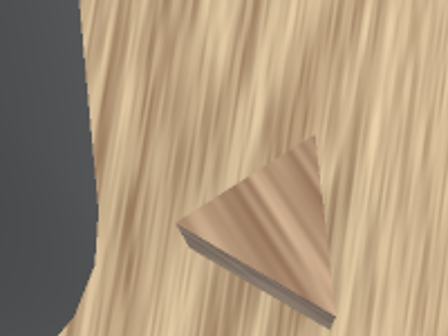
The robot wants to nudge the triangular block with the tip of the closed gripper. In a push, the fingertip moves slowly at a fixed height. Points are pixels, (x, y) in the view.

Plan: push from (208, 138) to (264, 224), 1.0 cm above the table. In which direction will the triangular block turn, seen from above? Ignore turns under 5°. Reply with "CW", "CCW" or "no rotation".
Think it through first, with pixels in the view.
In the view, it goes mostly down.
The center of mass is at (276, 237). Projected to the push's height, it's at (276, 242).
The push's line passes through the center of mass.
Pushing down, through the center of mass, slides it with almost no turn.
Answer: no rotation
